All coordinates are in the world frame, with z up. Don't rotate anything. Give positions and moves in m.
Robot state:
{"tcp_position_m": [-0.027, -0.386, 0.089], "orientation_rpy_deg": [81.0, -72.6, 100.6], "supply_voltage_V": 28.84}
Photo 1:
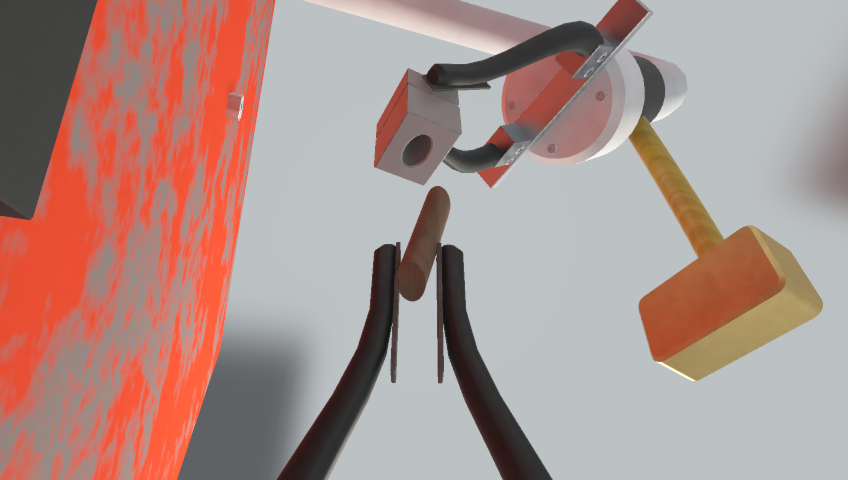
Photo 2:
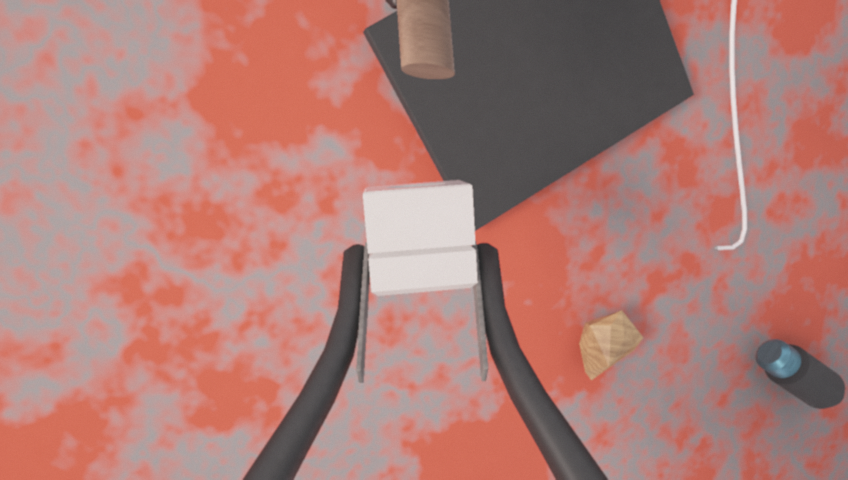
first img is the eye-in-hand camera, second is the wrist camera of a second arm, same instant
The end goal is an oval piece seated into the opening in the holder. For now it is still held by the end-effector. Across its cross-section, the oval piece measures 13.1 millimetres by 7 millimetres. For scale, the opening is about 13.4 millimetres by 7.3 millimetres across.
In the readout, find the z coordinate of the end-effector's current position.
0.089
